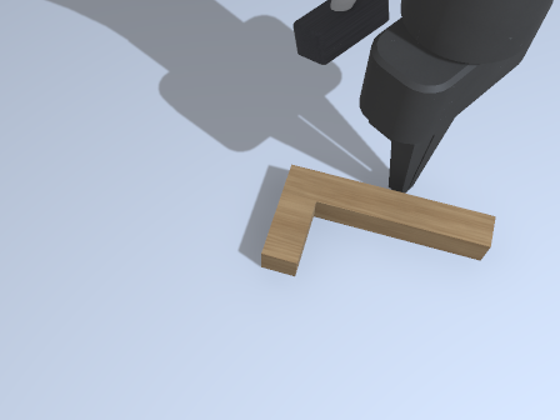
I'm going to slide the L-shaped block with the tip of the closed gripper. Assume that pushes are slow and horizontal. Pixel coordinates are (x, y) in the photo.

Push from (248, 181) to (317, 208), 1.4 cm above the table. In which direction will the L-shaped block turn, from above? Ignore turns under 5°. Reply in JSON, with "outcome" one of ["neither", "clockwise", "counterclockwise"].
{"outcome": "neither"}
